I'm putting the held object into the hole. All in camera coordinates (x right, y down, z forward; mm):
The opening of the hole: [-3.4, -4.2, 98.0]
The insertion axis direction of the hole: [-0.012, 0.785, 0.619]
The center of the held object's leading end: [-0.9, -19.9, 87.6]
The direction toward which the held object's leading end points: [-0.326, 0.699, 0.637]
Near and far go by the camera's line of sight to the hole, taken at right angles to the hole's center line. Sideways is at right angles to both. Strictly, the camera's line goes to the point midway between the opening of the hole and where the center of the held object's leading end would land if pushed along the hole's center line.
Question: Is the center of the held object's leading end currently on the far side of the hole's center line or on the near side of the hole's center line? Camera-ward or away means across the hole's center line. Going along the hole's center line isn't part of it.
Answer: Far side
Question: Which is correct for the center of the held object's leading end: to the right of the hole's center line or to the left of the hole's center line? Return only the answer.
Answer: Right
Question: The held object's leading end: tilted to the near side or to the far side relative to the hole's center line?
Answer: Far side
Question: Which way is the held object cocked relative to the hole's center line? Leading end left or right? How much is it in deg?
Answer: Left, 18°
